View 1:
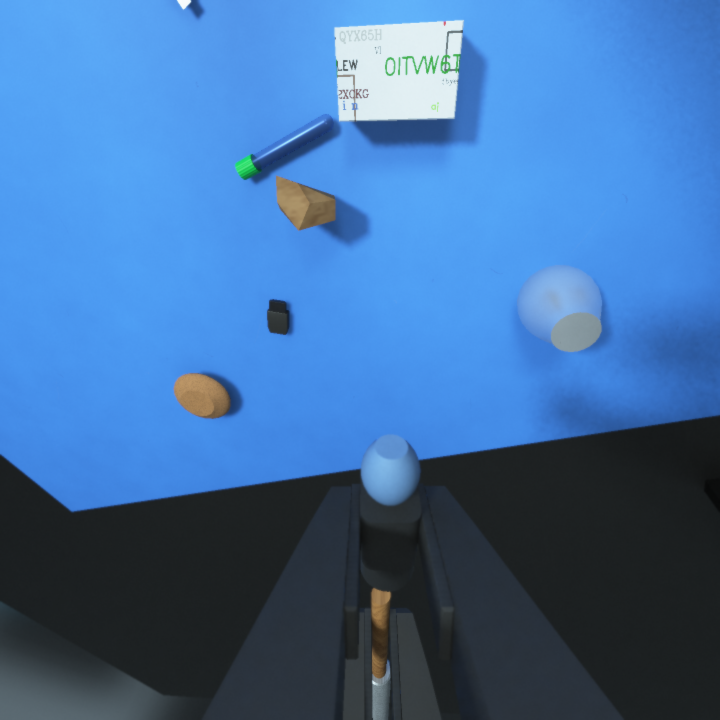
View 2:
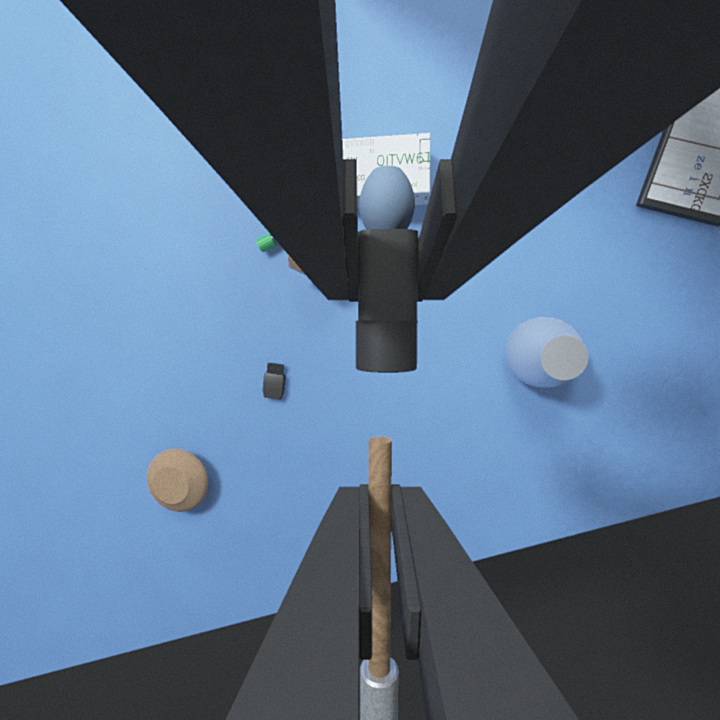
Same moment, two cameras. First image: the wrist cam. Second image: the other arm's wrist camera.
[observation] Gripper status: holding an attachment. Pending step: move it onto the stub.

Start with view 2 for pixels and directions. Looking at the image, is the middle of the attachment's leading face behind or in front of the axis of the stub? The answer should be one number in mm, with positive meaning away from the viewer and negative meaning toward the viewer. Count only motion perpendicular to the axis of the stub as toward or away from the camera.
0
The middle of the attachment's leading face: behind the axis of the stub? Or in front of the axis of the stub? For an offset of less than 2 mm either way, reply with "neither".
neither
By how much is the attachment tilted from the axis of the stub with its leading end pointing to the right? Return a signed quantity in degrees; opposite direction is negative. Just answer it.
0
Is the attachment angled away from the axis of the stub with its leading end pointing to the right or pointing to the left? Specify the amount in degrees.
0°
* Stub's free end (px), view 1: (381, 594)
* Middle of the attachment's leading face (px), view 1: (386, 563)
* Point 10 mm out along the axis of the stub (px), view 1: (381, 578)
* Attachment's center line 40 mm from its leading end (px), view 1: (390, 473)
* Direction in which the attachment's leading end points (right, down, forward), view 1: [0.02, 0.83, 0.55]
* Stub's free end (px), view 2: (380, 439)
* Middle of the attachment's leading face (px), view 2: (386, 369)
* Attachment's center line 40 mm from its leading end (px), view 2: (387, 209)
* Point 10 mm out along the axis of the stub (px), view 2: (380, 402)
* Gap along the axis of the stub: 19 mm
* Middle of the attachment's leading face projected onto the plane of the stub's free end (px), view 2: (385, 439)
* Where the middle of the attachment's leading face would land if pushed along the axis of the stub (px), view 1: (385, 594)
